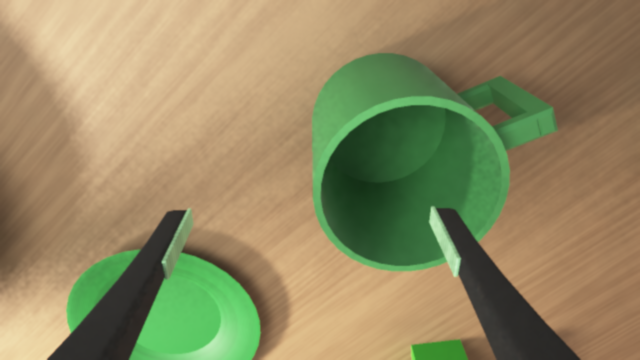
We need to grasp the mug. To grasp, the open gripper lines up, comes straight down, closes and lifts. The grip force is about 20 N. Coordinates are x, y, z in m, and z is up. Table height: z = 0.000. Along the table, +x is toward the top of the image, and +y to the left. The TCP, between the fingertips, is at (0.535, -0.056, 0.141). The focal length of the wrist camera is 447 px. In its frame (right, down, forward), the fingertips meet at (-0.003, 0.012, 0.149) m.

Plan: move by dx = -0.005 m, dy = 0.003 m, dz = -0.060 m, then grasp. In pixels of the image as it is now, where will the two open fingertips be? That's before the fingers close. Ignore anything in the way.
(217, 158) and (390, 157)

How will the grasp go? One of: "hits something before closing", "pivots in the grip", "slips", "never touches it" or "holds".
holds

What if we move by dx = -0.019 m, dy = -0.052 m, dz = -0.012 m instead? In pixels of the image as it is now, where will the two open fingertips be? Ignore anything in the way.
(346, 242) and (554, 240)

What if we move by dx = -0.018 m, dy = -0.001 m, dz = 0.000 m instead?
(201, 260) and (426, 257)
